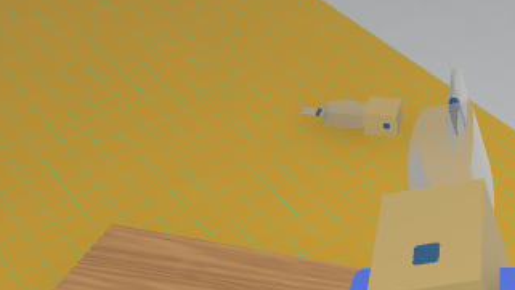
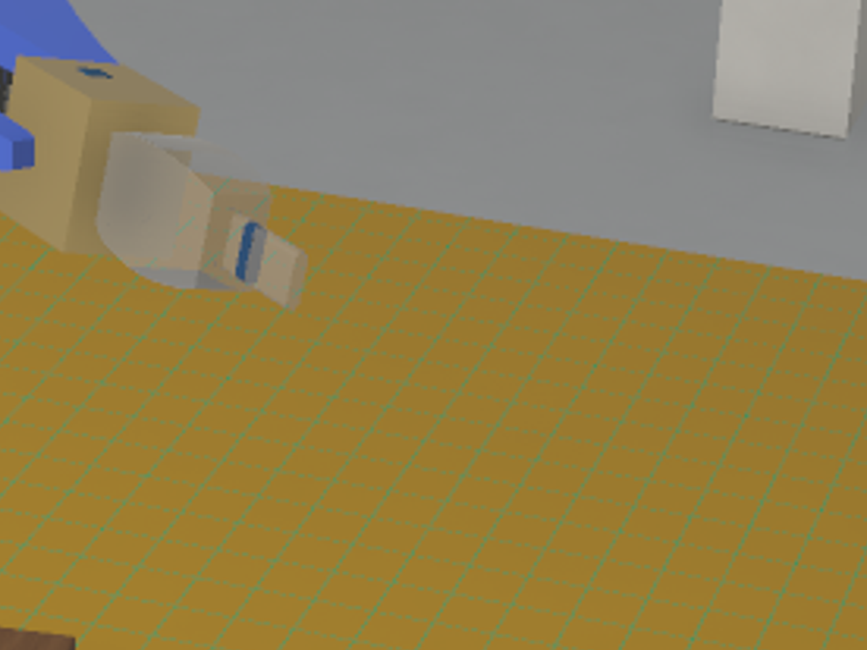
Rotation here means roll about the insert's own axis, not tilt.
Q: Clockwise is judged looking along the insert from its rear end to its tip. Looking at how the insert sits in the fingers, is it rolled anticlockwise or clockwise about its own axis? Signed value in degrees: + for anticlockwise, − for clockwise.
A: 12
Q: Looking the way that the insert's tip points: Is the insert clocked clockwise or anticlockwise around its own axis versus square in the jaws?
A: anticlockwise
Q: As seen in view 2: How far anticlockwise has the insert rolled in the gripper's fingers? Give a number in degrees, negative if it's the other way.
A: -12
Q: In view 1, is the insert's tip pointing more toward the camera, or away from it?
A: away
